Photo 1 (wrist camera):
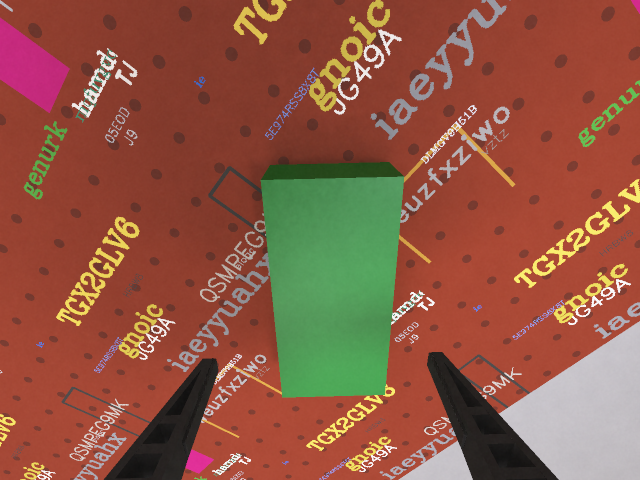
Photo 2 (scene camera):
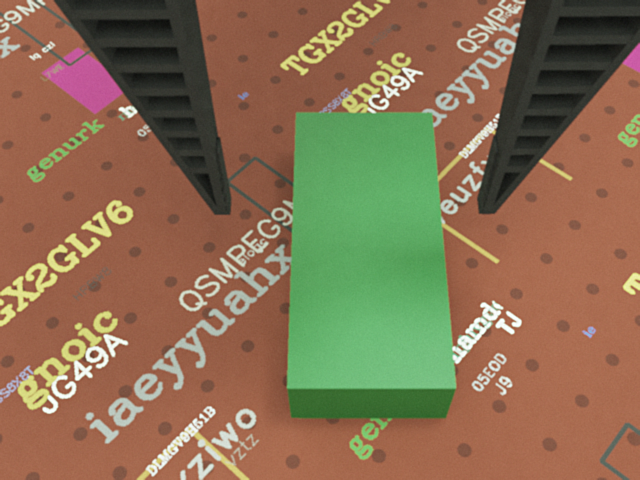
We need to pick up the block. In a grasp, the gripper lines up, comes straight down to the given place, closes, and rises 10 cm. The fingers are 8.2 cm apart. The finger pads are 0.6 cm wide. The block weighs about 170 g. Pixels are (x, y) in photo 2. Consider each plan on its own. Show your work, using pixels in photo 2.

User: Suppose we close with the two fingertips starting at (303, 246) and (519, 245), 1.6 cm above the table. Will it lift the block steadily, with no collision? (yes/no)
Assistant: Way in: a finger hits the block at (300, 235).
Answer: no

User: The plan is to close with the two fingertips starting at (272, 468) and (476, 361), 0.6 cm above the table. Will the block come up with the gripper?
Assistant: Way in: clear.
The fingers overlap it by 2.2 cm from their tips.
They meet a corner or a slope.
That's too steep for friction to hold.
Answer: No

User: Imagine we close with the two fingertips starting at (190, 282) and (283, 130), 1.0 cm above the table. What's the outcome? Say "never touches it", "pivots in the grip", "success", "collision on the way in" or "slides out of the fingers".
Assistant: Way in: clear.
Between the pads: nothing. They close 0.5 cm to the side of it.
Answer: never touches it
